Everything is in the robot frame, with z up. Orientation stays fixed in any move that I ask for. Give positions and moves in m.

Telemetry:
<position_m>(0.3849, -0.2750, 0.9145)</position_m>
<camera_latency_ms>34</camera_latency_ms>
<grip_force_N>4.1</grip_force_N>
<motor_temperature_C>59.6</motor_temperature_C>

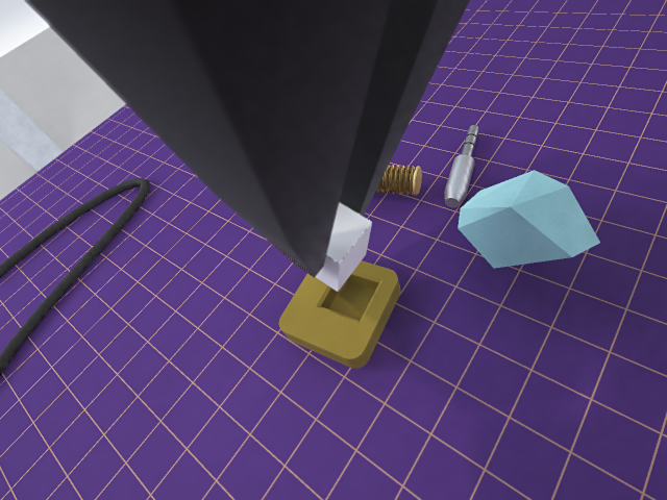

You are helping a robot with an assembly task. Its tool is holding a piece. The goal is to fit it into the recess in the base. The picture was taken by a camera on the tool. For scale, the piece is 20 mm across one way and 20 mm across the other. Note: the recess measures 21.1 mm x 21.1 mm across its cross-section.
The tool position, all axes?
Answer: (0.3849, -0.2750, 0.9145)

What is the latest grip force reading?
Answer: 4.1 N
